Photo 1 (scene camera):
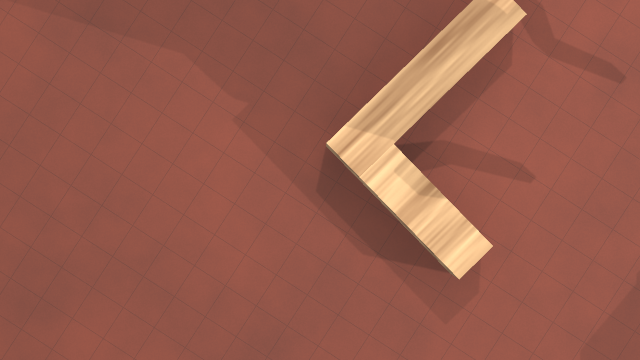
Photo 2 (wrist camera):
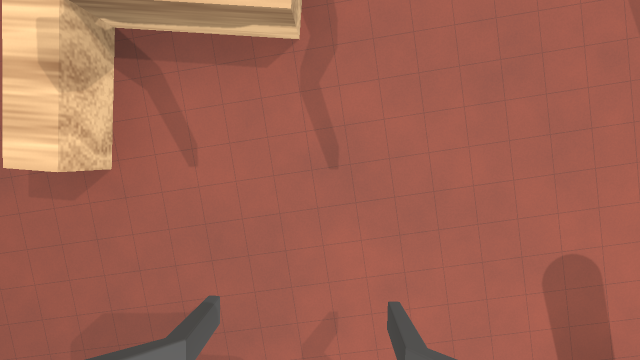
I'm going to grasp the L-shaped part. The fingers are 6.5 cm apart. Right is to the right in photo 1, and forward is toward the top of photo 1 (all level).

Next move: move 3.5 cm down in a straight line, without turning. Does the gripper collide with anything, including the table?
No
